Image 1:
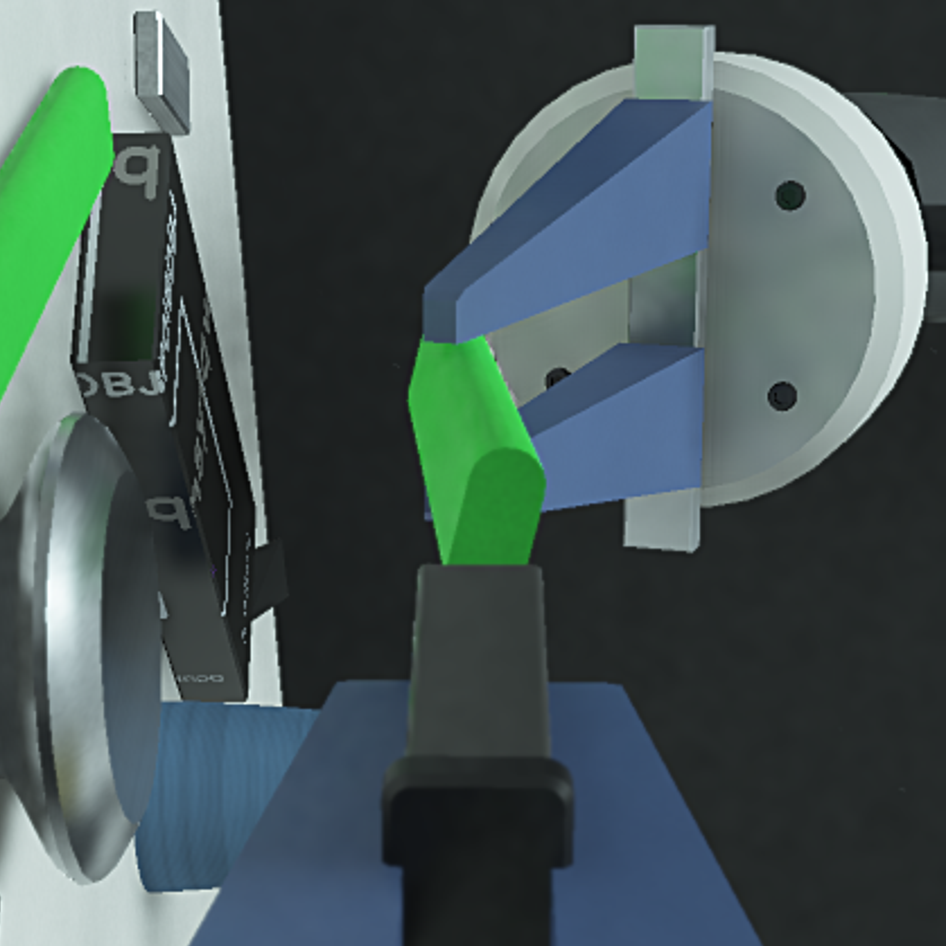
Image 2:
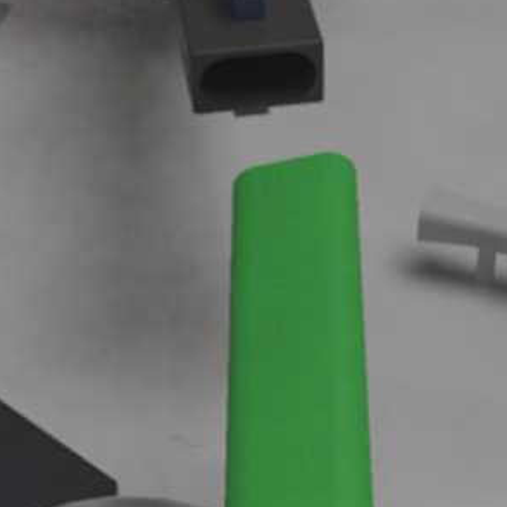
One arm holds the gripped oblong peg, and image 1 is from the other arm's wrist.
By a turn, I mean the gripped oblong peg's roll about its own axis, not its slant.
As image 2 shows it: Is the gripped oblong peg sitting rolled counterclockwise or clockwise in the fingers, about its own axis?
Counterclockwise
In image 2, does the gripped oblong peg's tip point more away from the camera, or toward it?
Away
